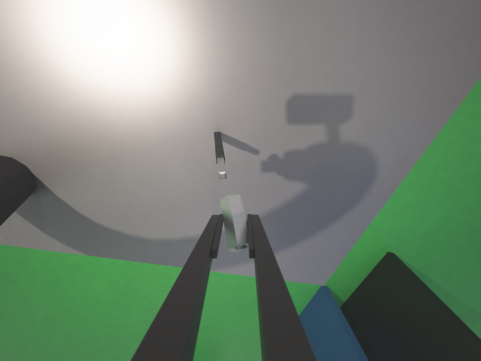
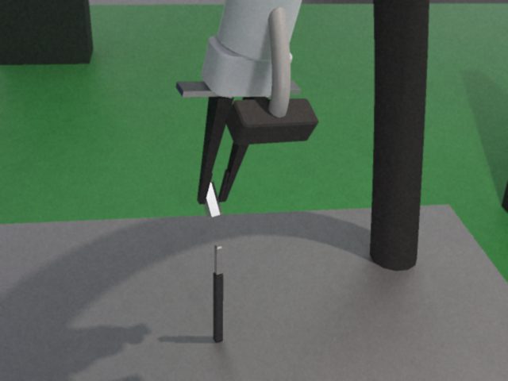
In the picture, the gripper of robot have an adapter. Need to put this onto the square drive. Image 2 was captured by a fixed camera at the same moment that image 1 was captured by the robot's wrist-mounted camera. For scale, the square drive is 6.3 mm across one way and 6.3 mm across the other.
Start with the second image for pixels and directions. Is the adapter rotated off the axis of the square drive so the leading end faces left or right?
Right

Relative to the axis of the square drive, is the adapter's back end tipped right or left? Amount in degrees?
16 degrees left

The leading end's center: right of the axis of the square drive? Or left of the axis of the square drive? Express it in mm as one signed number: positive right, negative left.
-3

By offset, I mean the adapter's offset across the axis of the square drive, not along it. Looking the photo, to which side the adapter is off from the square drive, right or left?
Left

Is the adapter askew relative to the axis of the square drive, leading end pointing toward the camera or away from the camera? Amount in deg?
24 degrees toward

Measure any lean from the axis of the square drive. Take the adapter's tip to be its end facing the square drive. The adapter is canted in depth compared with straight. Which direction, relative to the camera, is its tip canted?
Toward the camera

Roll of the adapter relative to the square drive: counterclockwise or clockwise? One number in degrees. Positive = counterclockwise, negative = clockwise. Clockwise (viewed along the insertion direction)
18

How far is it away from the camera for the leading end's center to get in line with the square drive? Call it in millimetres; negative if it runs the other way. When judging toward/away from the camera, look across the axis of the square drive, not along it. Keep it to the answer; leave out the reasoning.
2

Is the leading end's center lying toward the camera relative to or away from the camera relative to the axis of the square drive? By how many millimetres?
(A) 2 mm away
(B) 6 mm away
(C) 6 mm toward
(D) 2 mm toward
D
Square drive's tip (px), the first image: (222, 176)
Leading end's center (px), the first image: (231, 199)
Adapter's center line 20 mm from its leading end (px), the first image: (237, 228)
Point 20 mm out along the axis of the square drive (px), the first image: (224, 188)
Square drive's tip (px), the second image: (218, 245)
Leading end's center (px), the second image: (214, 215)
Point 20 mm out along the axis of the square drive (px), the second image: (218, 228)
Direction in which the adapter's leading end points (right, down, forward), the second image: [0.26, 0.96, 0.10]
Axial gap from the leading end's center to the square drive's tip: 35 mm
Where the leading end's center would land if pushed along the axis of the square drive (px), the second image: (214, 246)
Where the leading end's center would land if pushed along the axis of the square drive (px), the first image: (227, 175)

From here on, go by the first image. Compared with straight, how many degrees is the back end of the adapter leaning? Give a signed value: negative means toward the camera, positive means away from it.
+28°
